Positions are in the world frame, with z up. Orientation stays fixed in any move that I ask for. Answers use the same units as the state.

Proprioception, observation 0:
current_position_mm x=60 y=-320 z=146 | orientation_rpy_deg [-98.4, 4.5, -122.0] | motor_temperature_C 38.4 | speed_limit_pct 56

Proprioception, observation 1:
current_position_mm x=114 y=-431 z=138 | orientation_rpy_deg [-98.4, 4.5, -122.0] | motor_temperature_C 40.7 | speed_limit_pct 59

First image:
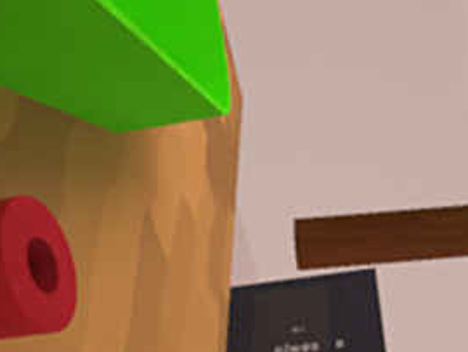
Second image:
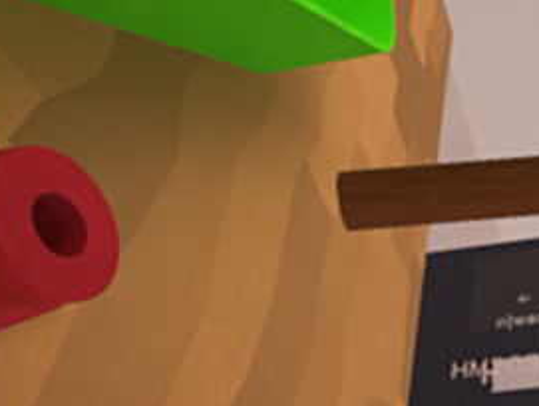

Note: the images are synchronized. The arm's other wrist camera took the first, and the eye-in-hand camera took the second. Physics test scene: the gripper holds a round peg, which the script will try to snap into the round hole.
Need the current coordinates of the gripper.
x=114 y=-431 z=138
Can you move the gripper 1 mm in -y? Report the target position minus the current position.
x=0 y=-1 z=0
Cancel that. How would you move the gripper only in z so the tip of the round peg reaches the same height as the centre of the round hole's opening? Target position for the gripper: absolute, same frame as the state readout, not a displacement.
x=114 y=-431 z=93
